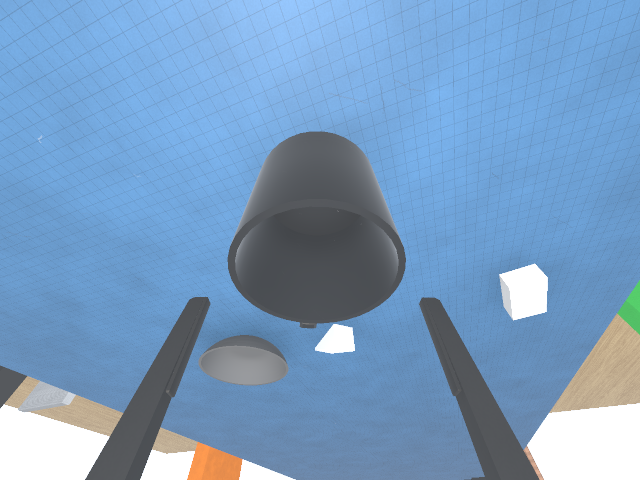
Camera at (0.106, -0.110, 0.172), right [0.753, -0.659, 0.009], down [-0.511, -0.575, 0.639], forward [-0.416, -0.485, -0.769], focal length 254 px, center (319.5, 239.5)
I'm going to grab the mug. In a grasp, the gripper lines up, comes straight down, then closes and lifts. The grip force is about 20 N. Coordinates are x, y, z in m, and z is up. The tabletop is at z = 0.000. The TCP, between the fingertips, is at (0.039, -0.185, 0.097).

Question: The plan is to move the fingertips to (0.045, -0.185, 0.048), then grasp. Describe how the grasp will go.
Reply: It's held firmly, and lifts cleanly.

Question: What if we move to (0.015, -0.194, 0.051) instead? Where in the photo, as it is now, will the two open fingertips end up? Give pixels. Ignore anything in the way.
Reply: (223, 265) and (373, 266)

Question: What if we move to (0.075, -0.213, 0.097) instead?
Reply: (305, 295) and (517, 296)
